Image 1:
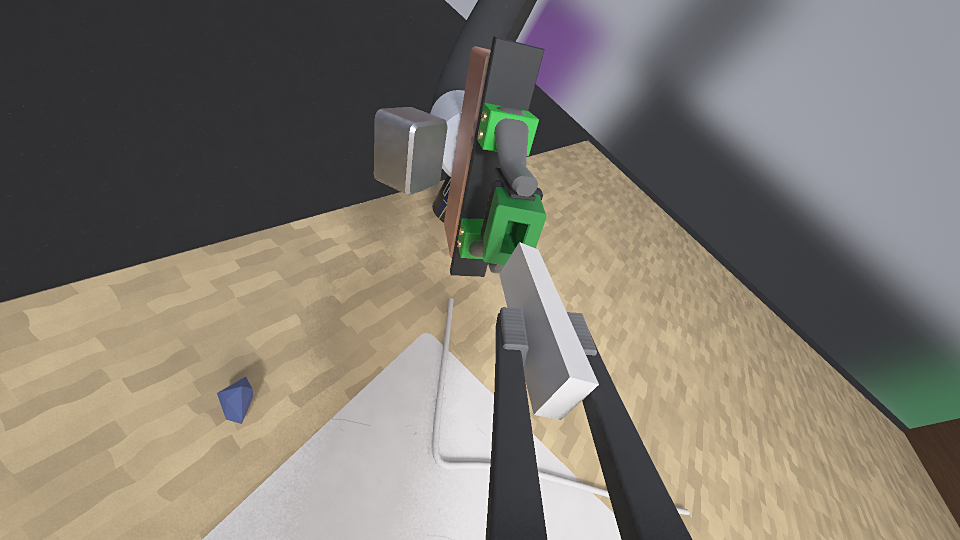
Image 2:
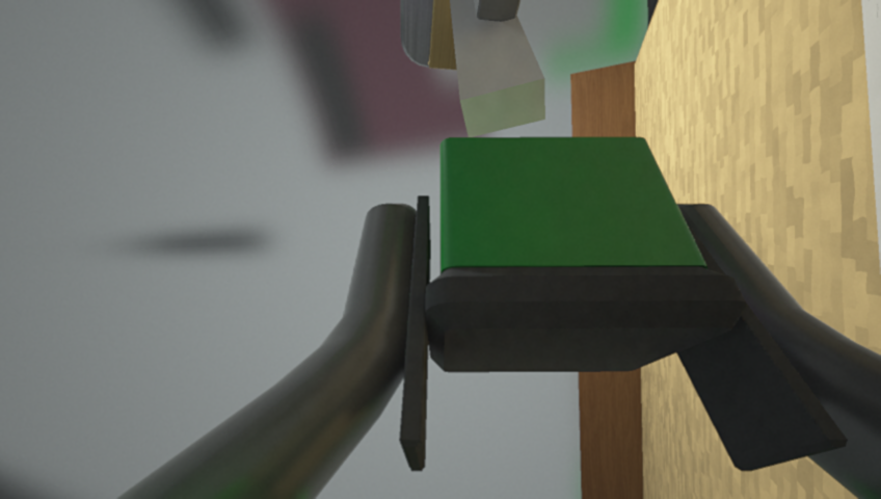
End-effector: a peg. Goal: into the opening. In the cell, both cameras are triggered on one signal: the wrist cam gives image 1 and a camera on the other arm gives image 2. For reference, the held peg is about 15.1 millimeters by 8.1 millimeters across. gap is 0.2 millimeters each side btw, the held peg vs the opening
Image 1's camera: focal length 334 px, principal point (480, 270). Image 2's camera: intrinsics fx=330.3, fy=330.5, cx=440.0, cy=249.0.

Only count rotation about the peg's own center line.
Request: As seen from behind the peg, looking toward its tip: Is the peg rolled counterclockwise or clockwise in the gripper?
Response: Clockwise
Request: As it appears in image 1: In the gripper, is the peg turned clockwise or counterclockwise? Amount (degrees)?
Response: Clockwise, 20.7°
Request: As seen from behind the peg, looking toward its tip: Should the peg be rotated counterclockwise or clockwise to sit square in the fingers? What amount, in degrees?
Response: Counterclockwise, 20.7°
